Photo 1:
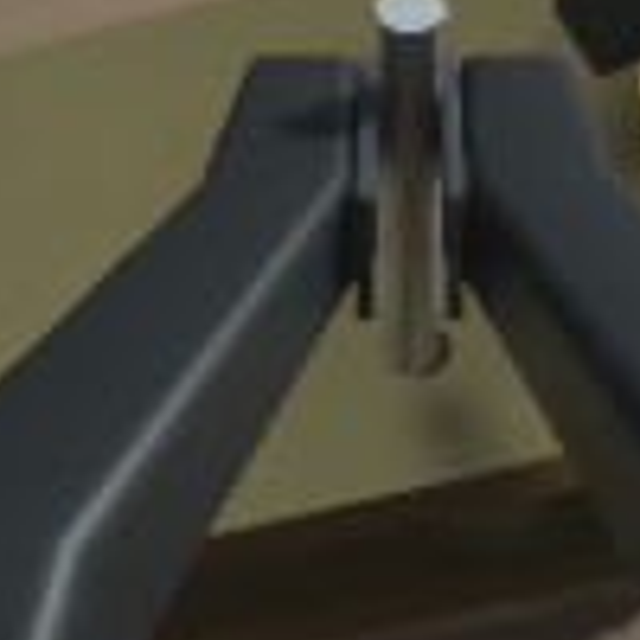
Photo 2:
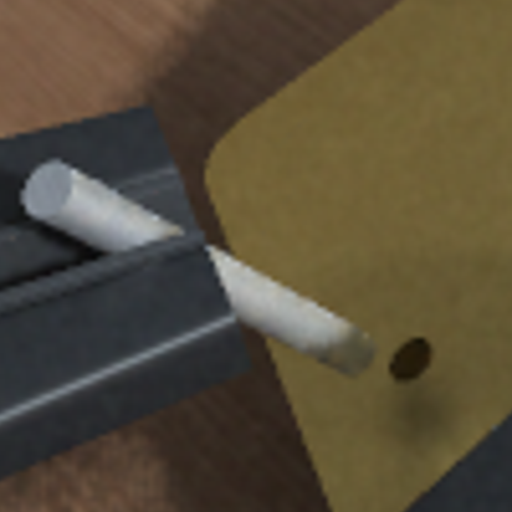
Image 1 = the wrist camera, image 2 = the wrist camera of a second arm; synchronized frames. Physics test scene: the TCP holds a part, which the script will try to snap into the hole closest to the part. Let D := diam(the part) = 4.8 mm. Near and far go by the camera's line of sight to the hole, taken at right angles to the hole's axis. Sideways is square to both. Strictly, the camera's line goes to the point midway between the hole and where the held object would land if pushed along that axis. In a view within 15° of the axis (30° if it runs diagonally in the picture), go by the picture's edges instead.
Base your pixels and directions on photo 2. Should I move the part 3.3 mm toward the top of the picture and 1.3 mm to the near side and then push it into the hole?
No. Swing the part's back end 7.4 deg toward the top of the picture and 13.5 deg to the far side, pivoting on its tip. Then make that move, and guide it straight in.
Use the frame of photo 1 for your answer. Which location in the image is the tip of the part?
(409, 353)
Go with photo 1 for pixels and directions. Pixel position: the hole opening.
(423, 351)
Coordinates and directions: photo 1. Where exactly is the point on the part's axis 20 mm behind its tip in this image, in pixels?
(409, 218)
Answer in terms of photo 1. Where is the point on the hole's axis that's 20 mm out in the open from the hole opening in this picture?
(362, 220)
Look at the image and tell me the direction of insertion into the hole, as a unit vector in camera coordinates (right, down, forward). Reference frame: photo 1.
[0.26, 0.63, 0.73]
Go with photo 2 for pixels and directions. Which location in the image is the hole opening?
(411, 359)
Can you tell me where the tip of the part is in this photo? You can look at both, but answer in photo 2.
(355, 353)
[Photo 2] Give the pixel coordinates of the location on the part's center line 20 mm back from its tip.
(238, 291)
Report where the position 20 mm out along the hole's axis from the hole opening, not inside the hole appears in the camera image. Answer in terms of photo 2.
(294, 255)
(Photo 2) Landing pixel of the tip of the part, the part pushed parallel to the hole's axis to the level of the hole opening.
(383, 378)
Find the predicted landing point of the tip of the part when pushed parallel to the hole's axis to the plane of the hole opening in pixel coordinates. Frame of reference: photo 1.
(424, 384)
